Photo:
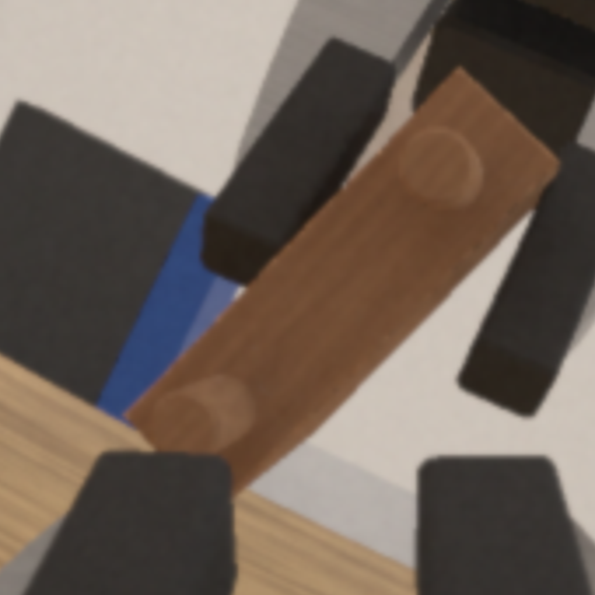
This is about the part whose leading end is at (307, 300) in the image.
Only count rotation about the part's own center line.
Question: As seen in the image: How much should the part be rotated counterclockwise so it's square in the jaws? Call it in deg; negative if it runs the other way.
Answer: 20

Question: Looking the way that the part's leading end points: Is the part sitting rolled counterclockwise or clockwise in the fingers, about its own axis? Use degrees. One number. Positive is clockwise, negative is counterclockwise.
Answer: -20

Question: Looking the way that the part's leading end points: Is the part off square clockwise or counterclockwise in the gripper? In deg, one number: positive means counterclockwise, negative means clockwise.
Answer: 20

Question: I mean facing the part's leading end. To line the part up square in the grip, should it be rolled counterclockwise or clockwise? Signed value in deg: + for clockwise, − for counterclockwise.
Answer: -20
